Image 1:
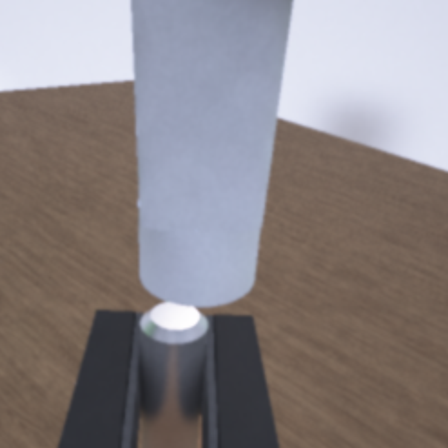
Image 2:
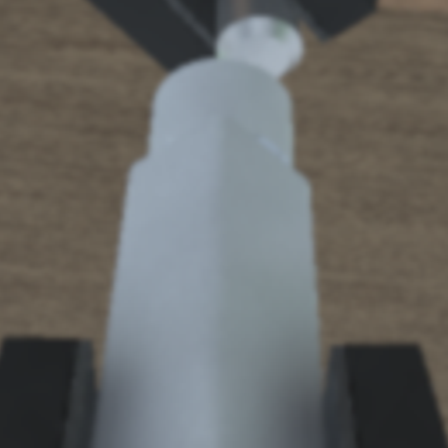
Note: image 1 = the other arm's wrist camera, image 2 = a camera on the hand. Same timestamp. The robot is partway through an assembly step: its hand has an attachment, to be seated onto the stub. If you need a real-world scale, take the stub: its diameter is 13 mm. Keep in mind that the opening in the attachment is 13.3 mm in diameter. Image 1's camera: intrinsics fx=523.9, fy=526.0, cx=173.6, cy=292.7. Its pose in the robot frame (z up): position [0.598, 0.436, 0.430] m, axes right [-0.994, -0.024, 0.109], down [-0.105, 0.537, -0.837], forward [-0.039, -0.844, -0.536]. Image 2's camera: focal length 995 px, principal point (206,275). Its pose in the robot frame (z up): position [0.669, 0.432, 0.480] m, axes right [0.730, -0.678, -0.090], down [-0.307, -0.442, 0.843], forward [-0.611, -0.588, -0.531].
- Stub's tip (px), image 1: (174,315)
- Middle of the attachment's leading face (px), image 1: (196,275)
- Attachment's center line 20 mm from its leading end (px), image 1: (201,163)
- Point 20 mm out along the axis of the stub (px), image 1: (178,217)
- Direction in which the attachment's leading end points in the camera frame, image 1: [-0.01, 0.83, 0.56]
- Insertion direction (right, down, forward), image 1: [-0.03, 0.85, 0.52]
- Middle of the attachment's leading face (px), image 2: (222,110)
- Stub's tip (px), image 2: (259,59)
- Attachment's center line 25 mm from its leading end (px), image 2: (217,246)
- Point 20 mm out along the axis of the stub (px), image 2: (261,160)
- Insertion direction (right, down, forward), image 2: [0.02, -0.82, 0.57]
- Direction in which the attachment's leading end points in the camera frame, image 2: [0.04, -0.80, 0.60]
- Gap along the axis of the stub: 11.2 mm
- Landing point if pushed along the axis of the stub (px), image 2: (223,56)
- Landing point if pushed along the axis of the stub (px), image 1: (193,328)
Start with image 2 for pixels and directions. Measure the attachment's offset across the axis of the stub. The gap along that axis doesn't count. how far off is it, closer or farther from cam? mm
closer, 0.7 mm
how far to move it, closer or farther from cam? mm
farther, 0.7 mm
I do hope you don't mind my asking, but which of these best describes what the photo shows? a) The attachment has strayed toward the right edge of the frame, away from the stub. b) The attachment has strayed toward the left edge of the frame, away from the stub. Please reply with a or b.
b
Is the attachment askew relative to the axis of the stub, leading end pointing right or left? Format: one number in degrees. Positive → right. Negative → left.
1
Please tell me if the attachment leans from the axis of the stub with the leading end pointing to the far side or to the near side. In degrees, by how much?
2 degrees to the far side
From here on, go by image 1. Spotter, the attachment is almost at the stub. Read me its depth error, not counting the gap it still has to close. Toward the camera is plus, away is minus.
+4.1 mm
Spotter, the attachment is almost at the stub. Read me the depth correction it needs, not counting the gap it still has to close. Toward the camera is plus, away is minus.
-4.1 mm
